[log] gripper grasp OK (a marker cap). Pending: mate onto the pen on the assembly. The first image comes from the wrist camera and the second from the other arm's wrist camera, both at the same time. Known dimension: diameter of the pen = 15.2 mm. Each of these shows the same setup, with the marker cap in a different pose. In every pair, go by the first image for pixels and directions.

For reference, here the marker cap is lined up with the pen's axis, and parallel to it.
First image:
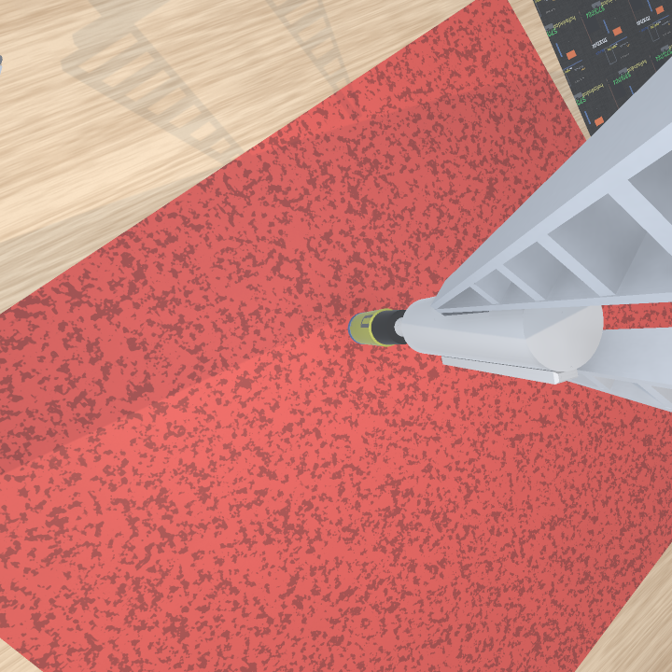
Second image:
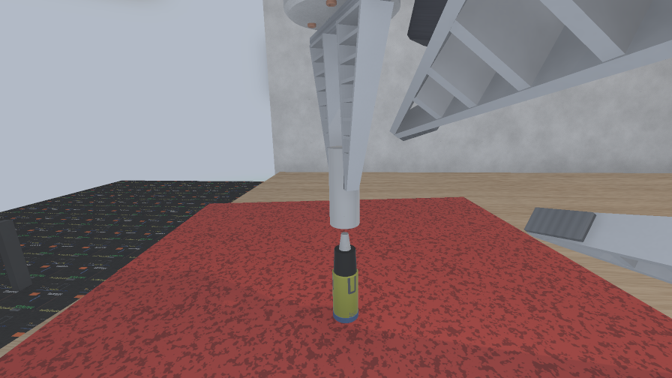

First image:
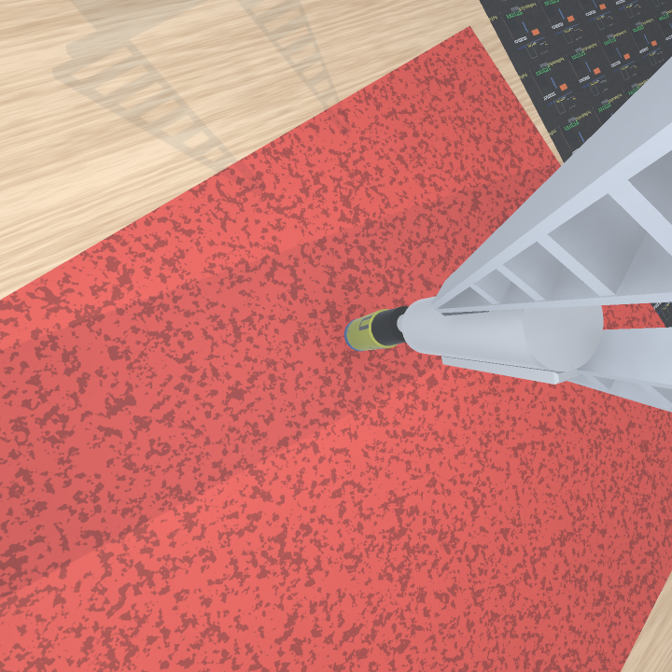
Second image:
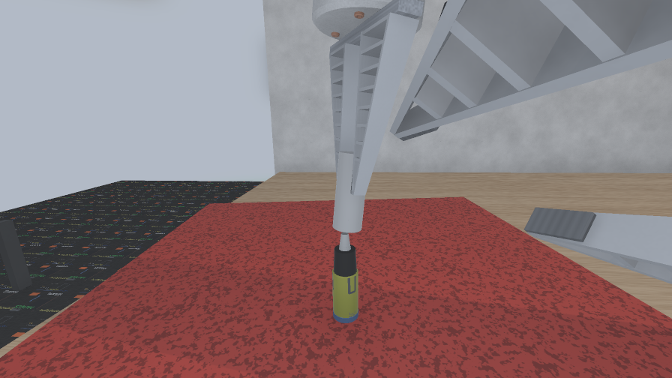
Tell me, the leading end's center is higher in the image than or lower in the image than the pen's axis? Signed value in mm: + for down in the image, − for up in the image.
2

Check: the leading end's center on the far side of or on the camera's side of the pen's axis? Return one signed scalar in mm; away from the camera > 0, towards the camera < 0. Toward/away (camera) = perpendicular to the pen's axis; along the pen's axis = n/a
-1

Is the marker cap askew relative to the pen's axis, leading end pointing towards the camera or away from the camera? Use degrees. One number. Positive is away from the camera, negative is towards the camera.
4

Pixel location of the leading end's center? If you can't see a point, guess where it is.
(426, 326)

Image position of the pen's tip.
(421, 320)

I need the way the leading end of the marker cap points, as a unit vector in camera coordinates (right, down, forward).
[-0.23, -0.01, 0.97]

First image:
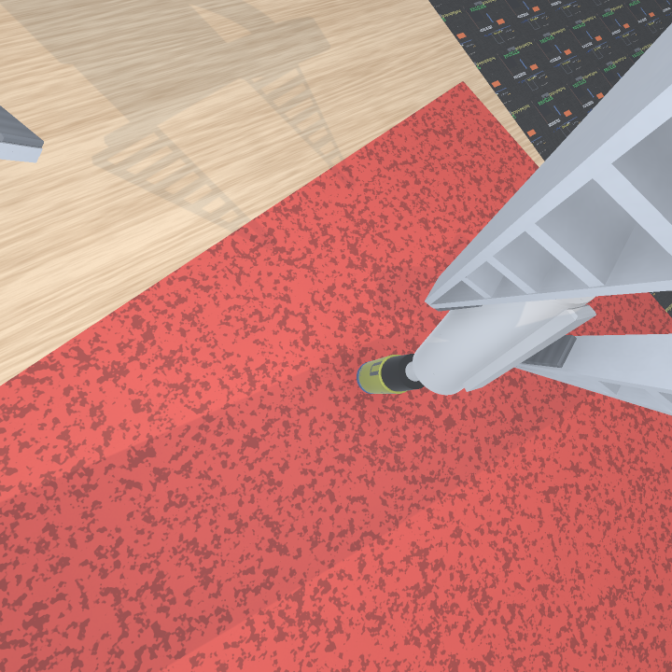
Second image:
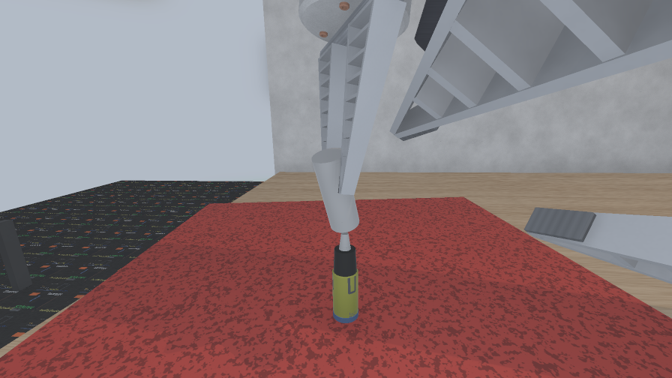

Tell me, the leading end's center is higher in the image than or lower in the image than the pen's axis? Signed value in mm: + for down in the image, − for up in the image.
0

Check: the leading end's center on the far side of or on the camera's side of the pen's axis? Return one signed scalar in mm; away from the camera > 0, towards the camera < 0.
0

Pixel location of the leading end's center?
(439, 368)

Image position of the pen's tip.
(428, 369)

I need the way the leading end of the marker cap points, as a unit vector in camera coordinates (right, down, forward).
[-0.16, 0.51, 0.84]
